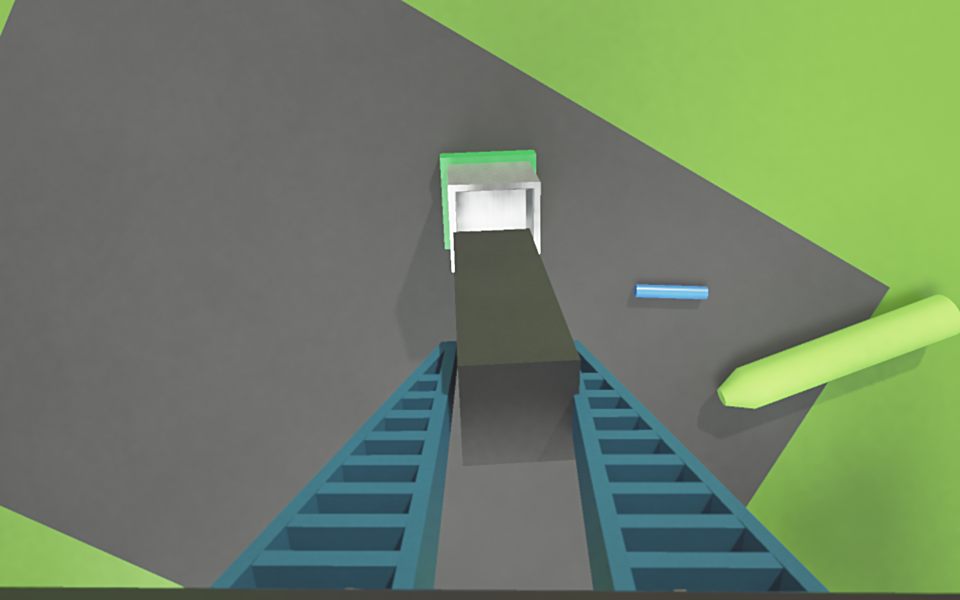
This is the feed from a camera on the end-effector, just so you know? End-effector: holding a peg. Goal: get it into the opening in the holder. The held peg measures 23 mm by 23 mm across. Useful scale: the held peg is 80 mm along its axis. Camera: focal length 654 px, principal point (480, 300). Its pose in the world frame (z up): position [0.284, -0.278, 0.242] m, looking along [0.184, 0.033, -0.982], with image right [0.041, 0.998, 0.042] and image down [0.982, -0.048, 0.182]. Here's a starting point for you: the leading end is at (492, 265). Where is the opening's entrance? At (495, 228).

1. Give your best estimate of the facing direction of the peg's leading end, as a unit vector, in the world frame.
[-0.24, 0.00, -0.97]

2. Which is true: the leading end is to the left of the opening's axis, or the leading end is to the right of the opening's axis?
left

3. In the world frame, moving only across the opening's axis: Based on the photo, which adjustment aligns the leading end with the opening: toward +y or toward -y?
+y

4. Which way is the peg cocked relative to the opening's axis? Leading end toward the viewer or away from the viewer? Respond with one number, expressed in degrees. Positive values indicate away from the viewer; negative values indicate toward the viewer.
0

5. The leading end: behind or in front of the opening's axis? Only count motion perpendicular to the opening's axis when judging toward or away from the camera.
behind

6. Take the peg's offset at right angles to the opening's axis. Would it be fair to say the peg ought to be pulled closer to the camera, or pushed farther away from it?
pulled

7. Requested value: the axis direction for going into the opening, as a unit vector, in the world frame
[-0.24, 0.00, -0.97]

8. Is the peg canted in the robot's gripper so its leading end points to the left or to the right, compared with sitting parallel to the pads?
left
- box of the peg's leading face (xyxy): [452, 228, 529, 302]
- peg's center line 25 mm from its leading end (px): (498, 299)
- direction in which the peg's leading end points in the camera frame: [-0.05, -0.41, 0.91]
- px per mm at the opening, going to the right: 2.9
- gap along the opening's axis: 31.6 mm
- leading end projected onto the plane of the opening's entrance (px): (485, 233)
